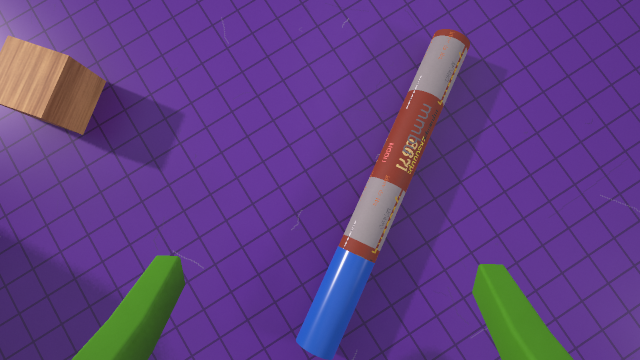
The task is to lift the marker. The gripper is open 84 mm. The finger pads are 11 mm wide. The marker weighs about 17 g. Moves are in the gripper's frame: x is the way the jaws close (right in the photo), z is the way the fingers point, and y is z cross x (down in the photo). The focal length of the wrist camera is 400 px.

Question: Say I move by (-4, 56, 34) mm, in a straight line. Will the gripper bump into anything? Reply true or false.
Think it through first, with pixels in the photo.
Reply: Path of the gripper's tip: (327, 275) to (316, 324)
Height above the table: 54 mm to -5 mm
After 56 mm, a finger hits the table at (435, 333).
Answer: true

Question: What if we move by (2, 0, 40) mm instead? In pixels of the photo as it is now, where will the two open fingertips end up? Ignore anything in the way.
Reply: (223, 201) and (446, 206)

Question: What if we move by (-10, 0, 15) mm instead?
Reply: (168, 239) and (428, 245)

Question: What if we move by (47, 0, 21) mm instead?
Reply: (343, 232) and (598, 239)

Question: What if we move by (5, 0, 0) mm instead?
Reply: (200, 271) and (492, 279)

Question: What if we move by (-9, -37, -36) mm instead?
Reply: (21, 240) and (530, 252)

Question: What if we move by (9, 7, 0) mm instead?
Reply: (217, 291) and (502, 299)

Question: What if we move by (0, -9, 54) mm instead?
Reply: (224, 165) and (436, 170)
